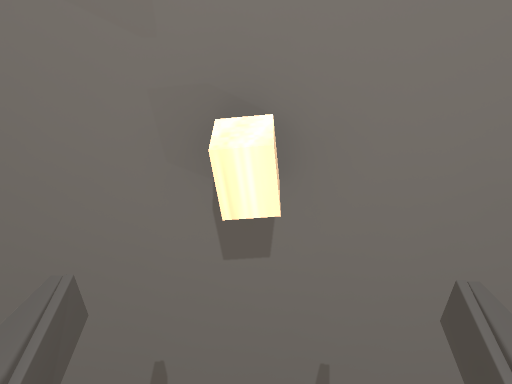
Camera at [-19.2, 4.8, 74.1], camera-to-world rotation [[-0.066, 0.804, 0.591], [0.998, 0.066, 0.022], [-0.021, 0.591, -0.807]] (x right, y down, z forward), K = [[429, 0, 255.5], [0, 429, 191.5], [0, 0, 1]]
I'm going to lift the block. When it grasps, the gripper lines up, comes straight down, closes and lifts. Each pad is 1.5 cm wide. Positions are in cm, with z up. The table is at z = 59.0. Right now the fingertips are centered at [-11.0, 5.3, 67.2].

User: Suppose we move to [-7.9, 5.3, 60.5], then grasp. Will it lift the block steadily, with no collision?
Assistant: No.

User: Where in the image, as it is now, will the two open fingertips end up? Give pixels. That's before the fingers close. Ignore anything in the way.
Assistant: [152, 218] and [366, 220]

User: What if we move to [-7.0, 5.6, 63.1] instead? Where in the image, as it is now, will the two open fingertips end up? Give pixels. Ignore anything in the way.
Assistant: [147, 280] and [382, 284]
